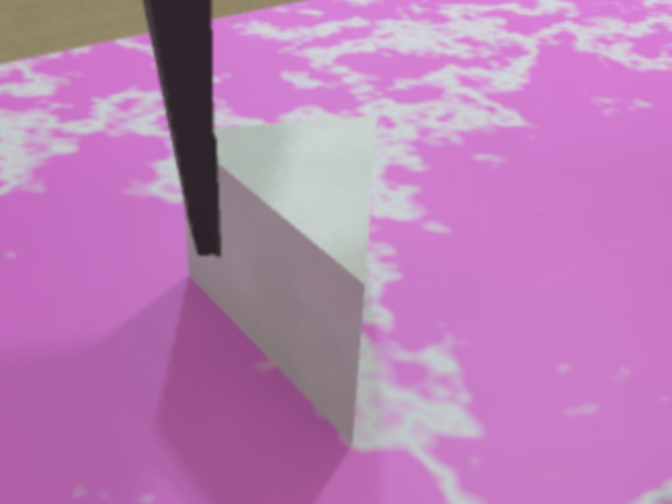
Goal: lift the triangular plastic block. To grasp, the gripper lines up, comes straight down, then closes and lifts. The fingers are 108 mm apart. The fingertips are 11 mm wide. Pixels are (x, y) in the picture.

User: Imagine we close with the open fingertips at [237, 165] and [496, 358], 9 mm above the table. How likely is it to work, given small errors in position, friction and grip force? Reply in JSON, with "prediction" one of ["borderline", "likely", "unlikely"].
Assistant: {"prediction": "borderline"}
